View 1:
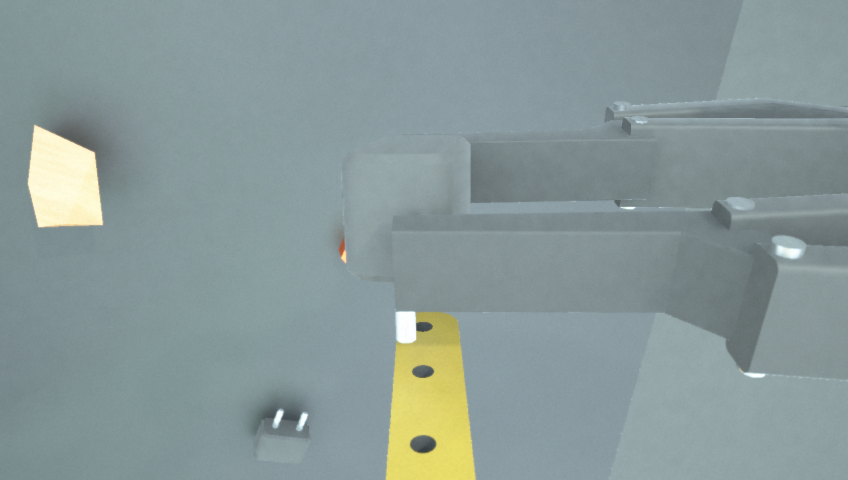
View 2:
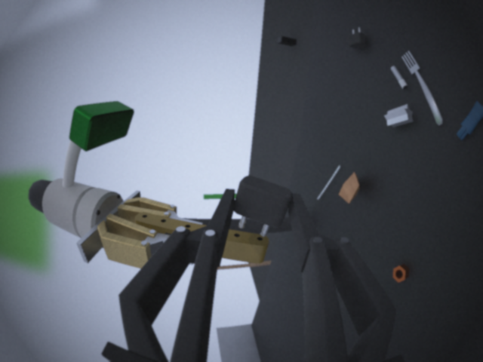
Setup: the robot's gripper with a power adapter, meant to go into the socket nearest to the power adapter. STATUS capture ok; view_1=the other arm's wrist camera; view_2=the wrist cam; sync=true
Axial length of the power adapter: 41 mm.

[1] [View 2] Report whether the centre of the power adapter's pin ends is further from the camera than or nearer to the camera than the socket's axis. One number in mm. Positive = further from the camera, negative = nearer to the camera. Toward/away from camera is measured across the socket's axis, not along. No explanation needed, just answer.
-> +1.8
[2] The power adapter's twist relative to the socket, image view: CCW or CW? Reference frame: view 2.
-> CW
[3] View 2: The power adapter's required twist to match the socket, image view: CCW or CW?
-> CCW
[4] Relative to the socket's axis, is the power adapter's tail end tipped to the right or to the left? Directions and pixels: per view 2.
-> Right
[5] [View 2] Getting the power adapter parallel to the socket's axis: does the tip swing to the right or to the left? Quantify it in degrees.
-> Right, 6°
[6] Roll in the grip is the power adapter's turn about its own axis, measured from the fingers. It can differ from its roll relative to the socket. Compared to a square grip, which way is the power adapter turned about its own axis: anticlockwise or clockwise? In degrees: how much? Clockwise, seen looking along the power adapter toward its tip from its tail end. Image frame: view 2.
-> Clockwise, 11°
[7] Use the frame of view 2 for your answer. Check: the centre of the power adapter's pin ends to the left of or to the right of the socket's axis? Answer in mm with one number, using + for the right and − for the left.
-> +2.0
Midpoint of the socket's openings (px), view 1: [423, 347]
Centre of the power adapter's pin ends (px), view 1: [415, 322]
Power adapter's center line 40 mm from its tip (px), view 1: [411, 149]
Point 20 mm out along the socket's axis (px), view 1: [421, 269]
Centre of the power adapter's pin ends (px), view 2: [252, 231]
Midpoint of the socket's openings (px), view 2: [248, 237]
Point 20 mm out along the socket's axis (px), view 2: [252, 216]
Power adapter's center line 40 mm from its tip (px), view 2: [266, 187]
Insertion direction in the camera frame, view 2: [-0.13, 0.92, 0.38]
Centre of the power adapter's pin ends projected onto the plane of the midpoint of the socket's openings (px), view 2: [251, 236]
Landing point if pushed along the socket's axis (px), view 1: [415, 342]
